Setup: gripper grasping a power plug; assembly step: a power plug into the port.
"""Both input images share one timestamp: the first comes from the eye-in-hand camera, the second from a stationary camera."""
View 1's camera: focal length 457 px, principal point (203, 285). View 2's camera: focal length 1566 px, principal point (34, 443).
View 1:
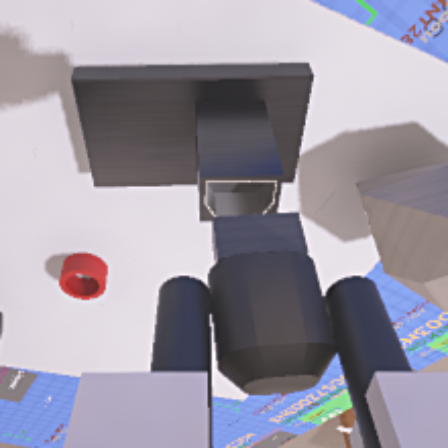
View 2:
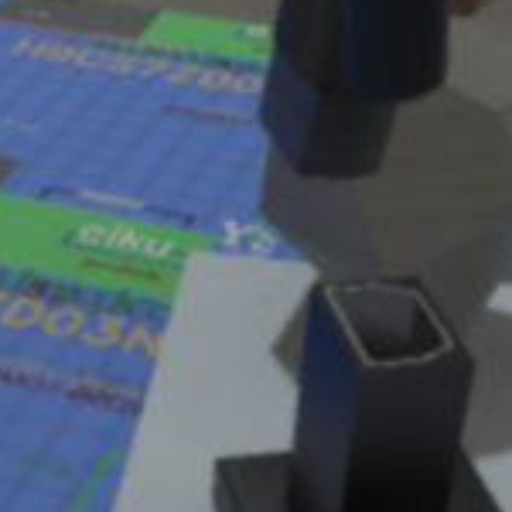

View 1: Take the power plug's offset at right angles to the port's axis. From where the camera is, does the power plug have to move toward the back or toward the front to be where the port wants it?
back
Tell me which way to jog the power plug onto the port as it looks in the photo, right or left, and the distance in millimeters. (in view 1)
Left, 2 millimeters
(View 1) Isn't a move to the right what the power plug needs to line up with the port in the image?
No
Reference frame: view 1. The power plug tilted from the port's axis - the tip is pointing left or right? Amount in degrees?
1° left
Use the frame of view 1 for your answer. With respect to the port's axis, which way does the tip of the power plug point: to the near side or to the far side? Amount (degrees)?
9° to the near side
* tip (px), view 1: (252, 230)
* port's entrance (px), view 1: (239, 199)
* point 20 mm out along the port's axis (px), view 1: (245, 238)
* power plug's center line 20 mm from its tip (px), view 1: (263, 292)
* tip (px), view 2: (319, 150)
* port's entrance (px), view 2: (390, 322)
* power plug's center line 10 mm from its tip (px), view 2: (334, 89)
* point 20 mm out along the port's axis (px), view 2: (406, 219)
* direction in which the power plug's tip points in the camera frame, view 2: [-0.14, 0.83, 0.54]
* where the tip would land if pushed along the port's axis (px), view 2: (298, 332)
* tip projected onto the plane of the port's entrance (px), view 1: (241, 159)
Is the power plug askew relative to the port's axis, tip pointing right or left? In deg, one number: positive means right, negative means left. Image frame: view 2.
-7
